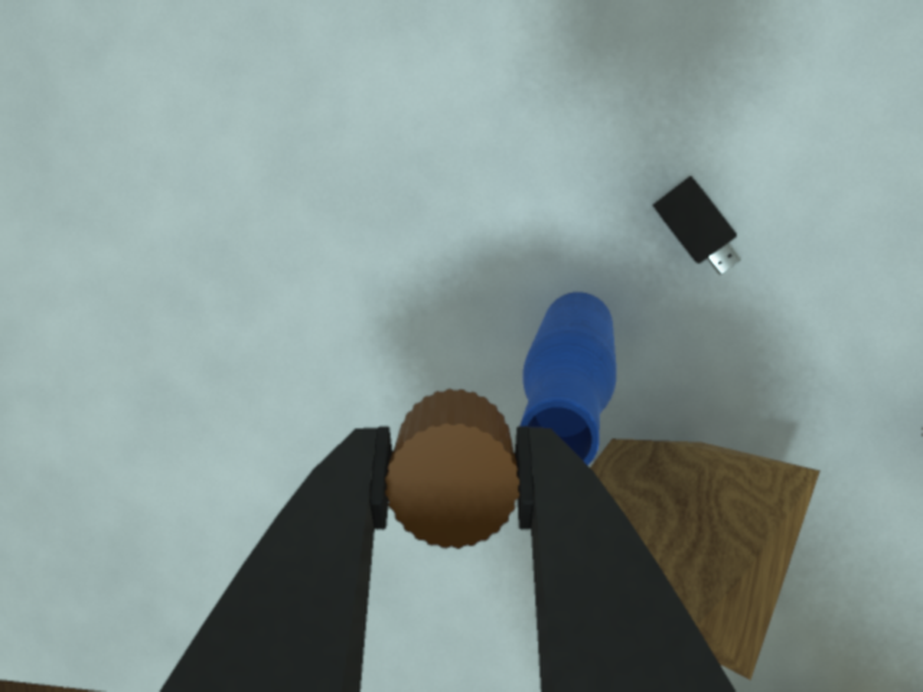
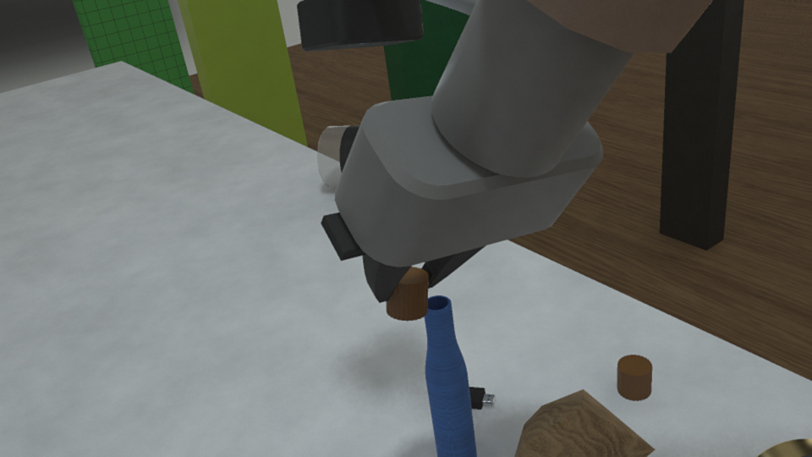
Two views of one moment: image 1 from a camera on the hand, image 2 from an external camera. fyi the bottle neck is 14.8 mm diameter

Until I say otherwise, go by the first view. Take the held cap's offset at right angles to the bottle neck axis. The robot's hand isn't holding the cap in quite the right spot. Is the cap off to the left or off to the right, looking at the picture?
It's off to the left.

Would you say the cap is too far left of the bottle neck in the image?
Yes

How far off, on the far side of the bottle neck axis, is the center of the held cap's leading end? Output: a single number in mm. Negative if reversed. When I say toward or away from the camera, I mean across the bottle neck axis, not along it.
6.3

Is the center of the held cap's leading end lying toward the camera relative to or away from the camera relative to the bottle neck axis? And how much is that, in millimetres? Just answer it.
away, 6.3 mm

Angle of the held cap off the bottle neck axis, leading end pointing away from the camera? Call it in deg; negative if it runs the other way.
4

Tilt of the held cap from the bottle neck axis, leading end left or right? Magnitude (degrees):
left, 10 deg

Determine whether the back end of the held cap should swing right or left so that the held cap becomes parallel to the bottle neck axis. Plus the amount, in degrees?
left, 10 deg

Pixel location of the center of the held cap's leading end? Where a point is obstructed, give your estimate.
[454, 443]

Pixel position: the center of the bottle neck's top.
[558, 438]

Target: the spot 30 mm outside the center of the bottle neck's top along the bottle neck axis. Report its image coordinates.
[545, 511]

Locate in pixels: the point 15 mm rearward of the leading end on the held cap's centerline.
[453, 475]

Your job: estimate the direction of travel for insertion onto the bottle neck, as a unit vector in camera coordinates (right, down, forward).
[0.19, -0.21, 0.96]

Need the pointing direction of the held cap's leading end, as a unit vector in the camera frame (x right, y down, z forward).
[0.00, -0.20, 0.98]

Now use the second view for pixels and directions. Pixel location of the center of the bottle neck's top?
[436, 303]

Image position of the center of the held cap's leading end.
[406, 311]

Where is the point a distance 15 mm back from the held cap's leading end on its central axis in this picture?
[407, 283]

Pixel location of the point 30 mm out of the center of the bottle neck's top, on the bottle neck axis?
[429, 252]

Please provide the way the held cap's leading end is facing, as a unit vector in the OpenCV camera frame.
[-0.01, 0.93, 0.36]

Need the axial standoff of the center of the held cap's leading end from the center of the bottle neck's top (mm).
4.6 mm

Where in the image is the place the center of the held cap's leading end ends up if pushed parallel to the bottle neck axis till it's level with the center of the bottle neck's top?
[408, 318]

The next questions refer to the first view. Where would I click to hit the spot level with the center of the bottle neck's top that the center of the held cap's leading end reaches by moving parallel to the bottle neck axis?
[459, 434]

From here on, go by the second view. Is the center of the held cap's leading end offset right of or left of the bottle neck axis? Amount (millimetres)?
left, 15.4 mm

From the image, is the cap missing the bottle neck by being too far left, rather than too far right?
Yes
